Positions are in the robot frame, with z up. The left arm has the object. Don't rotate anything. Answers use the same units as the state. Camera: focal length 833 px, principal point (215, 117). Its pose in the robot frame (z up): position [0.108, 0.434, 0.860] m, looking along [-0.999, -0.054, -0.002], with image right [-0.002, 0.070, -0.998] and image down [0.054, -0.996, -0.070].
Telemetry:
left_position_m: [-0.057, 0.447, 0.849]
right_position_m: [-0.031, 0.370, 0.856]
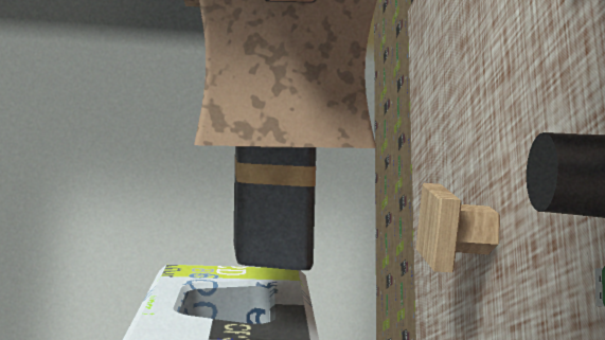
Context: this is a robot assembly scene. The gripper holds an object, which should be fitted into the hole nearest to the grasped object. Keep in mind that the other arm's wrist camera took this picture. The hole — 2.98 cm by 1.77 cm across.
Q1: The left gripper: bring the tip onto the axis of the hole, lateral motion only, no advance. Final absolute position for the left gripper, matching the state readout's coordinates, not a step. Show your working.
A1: Now at [-0.057, 0.447, 0.849]
Move by [0.000, 0.000, 0.009]
x: -0.057 + 0.000 = -0.057
y: 0.447 + 0.000 = 0.447
z: 0.849 + 0.009 = 0.858
Final answer: [-0.057, 0.447, 0.858]
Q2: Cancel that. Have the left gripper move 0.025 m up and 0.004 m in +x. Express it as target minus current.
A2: [0.004, 0.000, 0.025]
